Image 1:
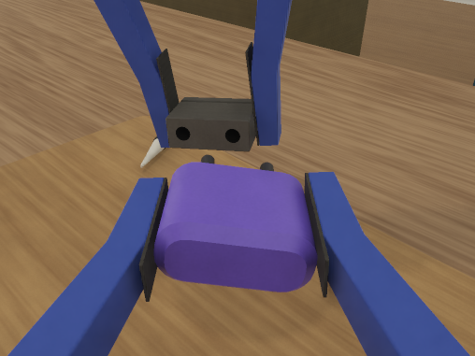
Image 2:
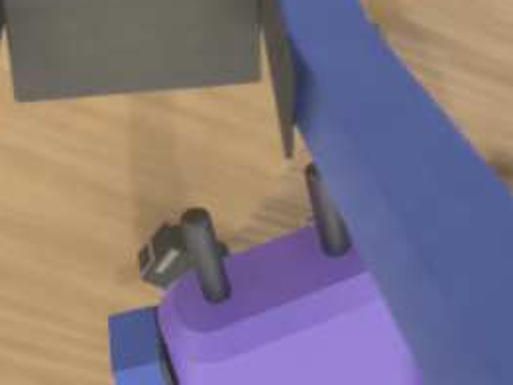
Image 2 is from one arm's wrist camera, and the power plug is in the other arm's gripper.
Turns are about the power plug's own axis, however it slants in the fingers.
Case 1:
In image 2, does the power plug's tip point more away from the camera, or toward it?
toward

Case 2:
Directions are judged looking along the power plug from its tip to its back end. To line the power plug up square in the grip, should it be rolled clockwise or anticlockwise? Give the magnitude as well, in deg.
clockwise, 10°

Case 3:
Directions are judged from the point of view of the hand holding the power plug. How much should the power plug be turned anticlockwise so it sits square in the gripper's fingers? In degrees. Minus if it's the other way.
+10

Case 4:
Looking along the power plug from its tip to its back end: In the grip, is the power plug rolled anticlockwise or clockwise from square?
anticlockwise

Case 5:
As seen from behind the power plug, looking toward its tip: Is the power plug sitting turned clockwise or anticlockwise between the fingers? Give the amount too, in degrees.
clockwise, 10°
